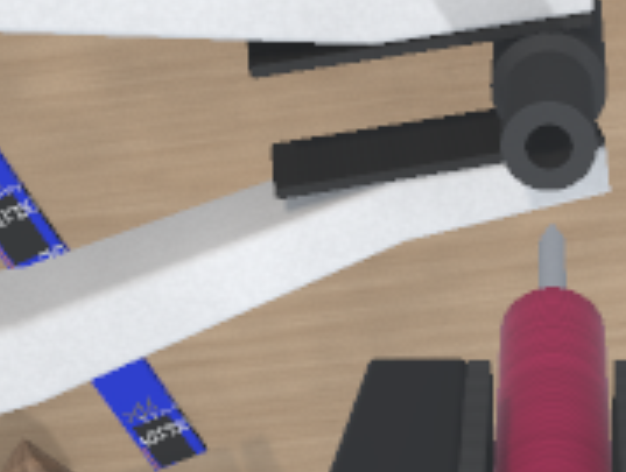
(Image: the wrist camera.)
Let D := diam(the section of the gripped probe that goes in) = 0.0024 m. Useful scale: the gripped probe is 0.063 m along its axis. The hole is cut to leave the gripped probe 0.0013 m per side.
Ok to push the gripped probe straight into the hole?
Yes. It's lined up and straight, so slide it straight in.
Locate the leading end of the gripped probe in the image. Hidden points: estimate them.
x=552, y=225
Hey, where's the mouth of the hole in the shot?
x=549, y=147
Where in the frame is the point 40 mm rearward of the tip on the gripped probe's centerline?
x=553, y=457
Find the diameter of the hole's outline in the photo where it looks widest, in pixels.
48 px
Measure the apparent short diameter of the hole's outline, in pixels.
44 px
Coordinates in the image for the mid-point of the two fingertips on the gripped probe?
x=553, y=456
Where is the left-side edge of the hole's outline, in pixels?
x=524, y=147
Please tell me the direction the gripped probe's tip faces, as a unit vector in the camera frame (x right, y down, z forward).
[-0.01, -0.55, 0.83]
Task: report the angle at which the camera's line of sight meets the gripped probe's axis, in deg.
26 degrees
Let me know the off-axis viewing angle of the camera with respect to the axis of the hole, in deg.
24 degrees
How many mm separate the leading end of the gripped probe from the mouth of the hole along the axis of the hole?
17 mm
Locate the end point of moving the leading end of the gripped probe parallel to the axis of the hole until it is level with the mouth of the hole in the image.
x=551, y=153
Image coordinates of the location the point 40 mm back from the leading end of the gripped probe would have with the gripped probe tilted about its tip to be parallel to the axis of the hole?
x=553, y=460
